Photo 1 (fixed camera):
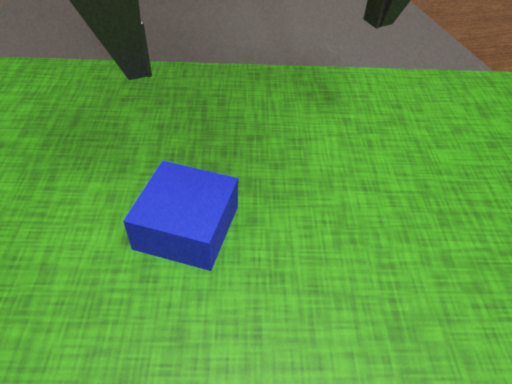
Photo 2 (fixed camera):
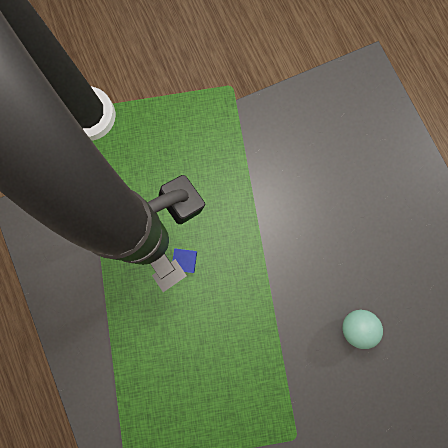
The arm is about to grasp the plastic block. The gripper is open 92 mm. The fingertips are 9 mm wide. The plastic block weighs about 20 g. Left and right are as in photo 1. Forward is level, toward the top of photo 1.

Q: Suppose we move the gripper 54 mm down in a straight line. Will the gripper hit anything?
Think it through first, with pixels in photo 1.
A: Path of the gripper's tip: [269, 45] to [262, 153]
Height above the table: 66 mm to 12 mm
After 48 mm, a finger hits the plastic block at [161, 165].
Answer: Yes
